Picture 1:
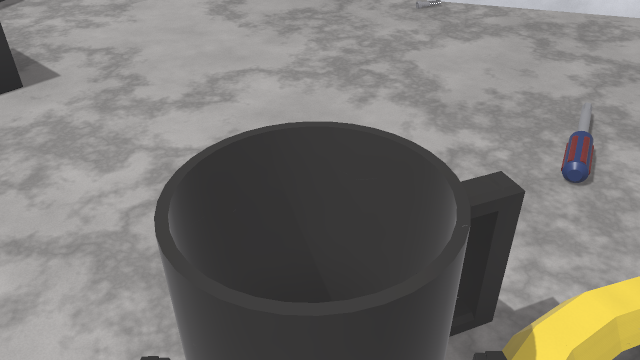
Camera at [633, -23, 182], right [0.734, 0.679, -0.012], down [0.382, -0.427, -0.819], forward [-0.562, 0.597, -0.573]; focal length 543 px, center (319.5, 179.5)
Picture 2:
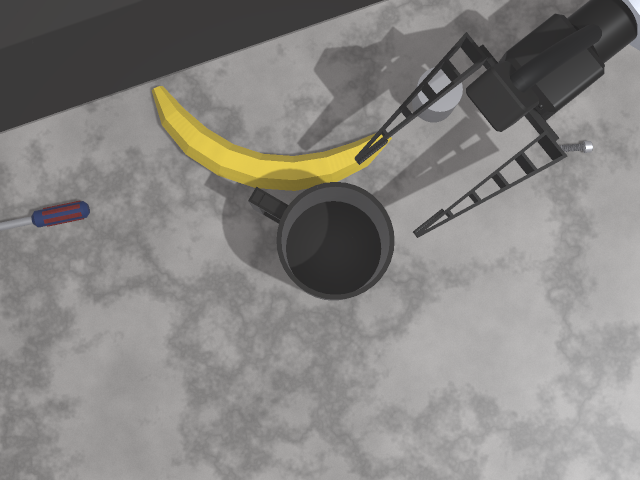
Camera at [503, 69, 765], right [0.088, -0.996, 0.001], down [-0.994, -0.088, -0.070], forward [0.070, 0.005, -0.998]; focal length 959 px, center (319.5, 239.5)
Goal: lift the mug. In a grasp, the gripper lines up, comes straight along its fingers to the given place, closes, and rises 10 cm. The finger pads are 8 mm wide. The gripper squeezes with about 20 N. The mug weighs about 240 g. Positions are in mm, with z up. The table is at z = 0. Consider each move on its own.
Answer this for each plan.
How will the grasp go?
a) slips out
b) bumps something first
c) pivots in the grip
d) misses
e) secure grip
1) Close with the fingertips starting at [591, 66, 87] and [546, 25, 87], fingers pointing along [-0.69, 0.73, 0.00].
b
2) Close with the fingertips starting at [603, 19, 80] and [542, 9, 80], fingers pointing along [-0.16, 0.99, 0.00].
d
